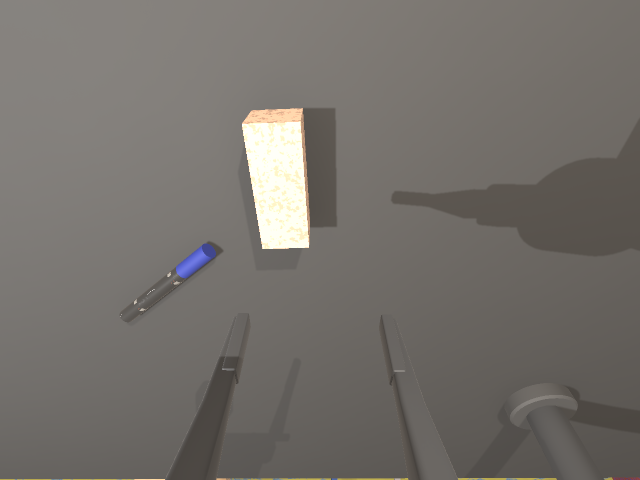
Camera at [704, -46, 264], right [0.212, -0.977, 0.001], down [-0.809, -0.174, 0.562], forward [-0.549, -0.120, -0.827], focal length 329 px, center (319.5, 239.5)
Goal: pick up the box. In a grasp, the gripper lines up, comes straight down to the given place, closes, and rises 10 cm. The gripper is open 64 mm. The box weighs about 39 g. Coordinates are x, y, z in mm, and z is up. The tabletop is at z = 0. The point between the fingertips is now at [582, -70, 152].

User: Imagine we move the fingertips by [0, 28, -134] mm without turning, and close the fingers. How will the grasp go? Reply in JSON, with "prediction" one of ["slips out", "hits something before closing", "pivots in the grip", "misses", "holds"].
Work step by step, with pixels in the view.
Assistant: Open fingertips: [244, 189] and [322, 191]
Their height above the table: 18 mm
Way in: clear.
The fingers overlap it by 21 mm from their tips.
Width at the pads: 39 mm
Once gripped, the pads press on it head-on.
Weight: about 39 g
Center of mass: [281, 182], 8 mm horizontally from the middle of where it's gripped
The pads can hold that.
Answer: {"prediction": "holds"}

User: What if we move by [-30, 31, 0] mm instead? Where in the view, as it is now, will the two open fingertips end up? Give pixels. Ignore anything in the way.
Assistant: [186, 349] and [307, 350]

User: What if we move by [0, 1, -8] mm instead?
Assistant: [250, 308] and [374, 309]

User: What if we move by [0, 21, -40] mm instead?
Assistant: [226, 262] and [335, 263]

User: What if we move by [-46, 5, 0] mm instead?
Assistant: [233, 372] and [346, 374]
